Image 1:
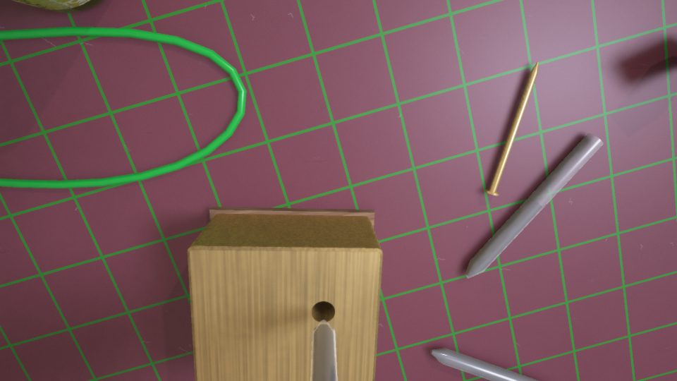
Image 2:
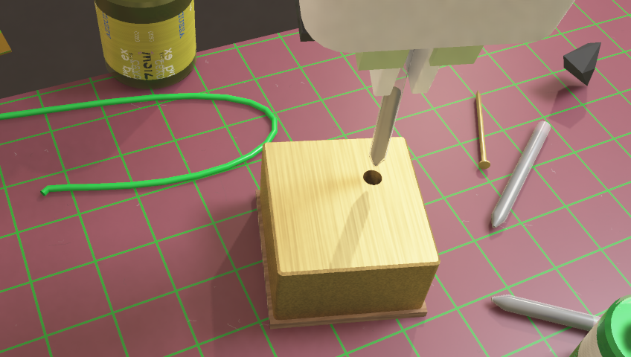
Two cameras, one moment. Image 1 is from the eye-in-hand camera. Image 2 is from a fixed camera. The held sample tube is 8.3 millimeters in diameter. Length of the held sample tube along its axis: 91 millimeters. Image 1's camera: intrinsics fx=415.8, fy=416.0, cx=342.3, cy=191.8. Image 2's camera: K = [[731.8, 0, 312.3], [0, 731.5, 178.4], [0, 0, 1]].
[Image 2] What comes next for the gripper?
Move the held sample tube 0.7 mm nearer to the camera. Then push it straight in.
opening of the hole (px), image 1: [323, 311]
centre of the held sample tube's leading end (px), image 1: [323, 322]
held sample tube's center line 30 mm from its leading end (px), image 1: [323, 377]
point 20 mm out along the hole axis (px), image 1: [323, 342]
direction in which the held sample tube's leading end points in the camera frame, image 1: [-0.05, -0.27, 0.96]
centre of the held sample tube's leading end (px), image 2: [375, 165]
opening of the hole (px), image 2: [372, 177]
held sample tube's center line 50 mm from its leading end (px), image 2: [392, 93]
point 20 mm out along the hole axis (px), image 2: [379, 150]
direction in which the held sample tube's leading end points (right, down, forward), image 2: [-0.09, 0.61, 0.79]
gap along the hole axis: 8.5 mm
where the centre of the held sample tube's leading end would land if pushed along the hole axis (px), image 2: [372, 176]
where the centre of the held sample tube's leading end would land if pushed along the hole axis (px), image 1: [323, 310]
